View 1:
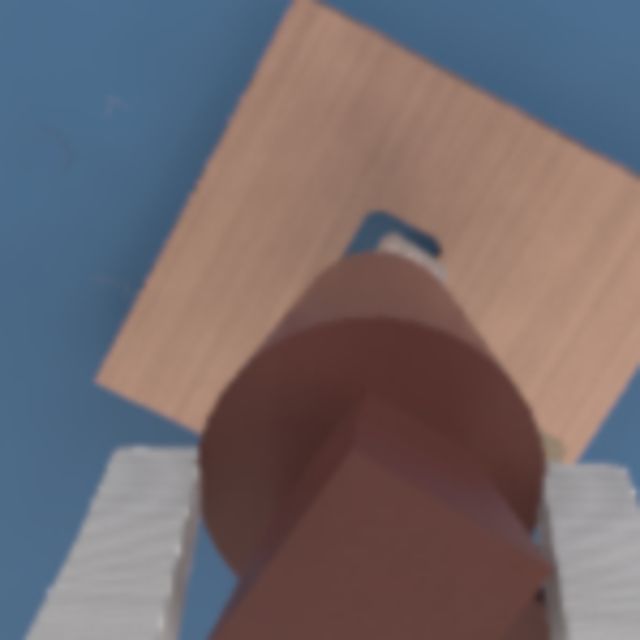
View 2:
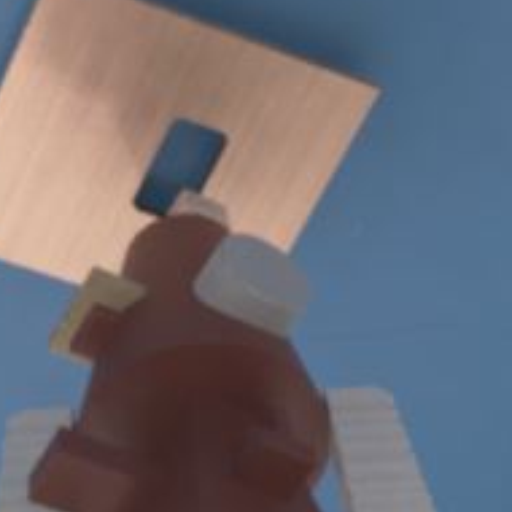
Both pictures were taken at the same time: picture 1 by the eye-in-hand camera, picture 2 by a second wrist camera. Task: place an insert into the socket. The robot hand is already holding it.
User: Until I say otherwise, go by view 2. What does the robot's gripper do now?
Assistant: Twist the insert 5° counterclockwise, as seen from its back end. Shift the insert 0.8 mm right and 2.5 mm toward the camera. Then push it straight in.

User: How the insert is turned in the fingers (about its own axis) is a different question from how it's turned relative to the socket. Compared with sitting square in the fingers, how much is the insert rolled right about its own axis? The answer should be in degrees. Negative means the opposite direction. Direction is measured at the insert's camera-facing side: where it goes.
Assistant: 31

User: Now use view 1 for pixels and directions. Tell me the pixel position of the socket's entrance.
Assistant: (370, 291)

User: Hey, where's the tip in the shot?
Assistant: (377, 306)

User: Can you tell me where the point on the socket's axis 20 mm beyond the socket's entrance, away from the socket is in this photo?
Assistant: (366, 377)

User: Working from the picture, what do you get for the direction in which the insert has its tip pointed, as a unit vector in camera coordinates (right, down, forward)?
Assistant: [-0.01, -0.46, 0.89]

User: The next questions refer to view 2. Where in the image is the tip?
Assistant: (180, 235)

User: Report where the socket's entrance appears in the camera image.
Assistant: (179, 172)

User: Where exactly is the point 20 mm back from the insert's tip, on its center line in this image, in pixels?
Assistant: (191, 345)

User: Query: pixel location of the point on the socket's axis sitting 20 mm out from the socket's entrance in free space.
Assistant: (190, 268)

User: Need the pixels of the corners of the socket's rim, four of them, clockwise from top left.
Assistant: (174, 115), (231, 135), (184, 226), (128, 208)

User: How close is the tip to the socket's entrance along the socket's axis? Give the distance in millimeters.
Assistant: 10.1 mm

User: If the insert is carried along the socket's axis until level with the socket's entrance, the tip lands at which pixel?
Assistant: (175, 189)

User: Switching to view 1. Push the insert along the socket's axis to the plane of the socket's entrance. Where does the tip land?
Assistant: (378, 266)

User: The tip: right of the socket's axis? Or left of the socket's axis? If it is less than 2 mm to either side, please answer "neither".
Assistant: neither

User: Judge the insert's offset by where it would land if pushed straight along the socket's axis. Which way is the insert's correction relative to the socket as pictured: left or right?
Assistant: Left
